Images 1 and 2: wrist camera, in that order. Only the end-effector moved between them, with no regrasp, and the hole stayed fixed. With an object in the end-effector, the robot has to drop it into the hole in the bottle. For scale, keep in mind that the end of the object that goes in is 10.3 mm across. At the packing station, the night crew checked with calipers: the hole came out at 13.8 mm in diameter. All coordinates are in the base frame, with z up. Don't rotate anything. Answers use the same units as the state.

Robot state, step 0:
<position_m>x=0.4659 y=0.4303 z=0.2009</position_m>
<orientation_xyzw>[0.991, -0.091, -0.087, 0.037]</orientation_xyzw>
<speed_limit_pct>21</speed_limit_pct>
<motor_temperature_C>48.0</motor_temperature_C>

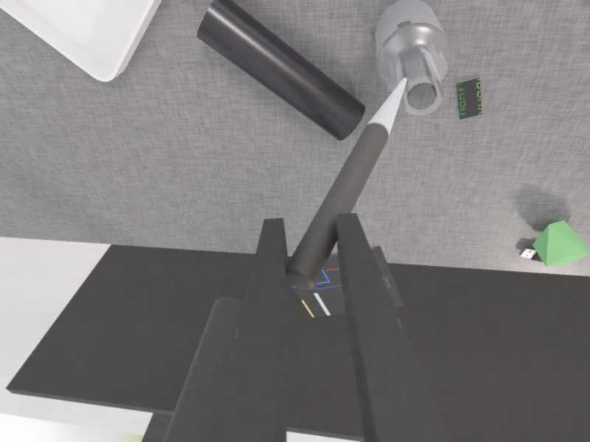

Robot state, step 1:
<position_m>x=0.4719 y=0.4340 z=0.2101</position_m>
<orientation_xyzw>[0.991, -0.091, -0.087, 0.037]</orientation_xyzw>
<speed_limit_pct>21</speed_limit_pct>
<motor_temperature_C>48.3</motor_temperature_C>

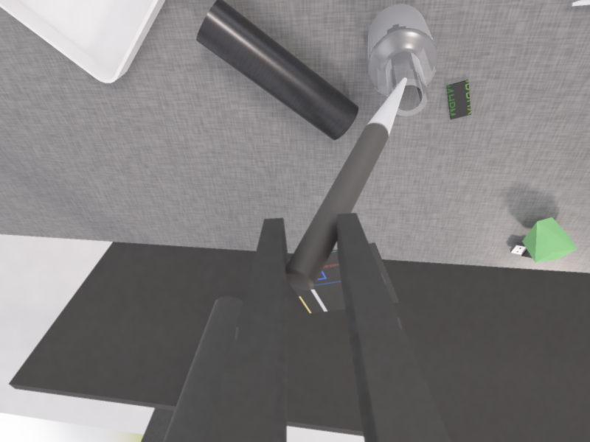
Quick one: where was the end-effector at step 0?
x=0.4659 y=0.4303 z=0.2009
